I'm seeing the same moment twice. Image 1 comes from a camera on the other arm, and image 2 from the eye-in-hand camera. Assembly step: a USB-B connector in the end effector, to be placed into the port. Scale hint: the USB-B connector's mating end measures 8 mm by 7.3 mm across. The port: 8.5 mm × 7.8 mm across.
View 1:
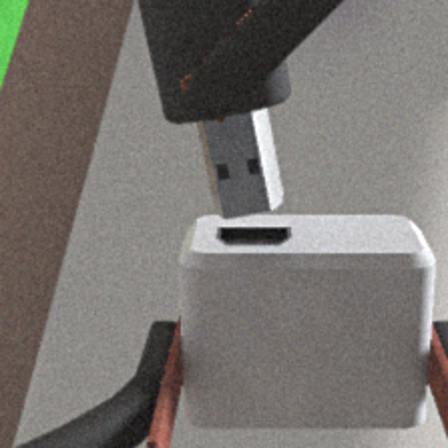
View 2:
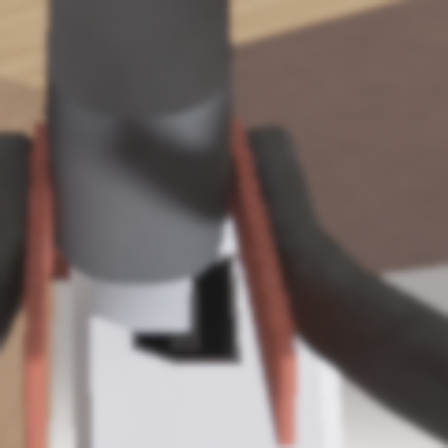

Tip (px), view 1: (249, 208)
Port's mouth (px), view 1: (253, 236)
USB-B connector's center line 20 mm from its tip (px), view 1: (214, 36)
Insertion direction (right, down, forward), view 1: [0.00, 0.92, 0.38]
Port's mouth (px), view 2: (184, 309)
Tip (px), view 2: (139, 286)
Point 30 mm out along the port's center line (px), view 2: (205, 154)
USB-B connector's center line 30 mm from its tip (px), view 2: (138, 45)
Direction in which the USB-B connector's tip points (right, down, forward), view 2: [0.01, 0.57, 0.82]
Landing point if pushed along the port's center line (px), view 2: (138, 305)
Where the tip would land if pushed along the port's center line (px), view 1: (250, 243)
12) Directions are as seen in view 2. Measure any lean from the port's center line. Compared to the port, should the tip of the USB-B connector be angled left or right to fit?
Left.
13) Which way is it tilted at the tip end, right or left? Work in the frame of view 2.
right
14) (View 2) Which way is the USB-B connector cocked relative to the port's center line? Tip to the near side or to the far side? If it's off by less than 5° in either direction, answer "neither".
Near side
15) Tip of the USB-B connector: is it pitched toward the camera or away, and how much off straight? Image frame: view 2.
Toward, 11°
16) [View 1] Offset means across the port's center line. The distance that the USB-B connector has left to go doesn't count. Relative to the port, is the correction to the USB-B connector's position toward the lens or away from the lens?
Away from the lens
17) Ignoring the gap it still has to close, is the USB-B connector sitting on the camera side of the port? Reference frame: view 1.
Yes
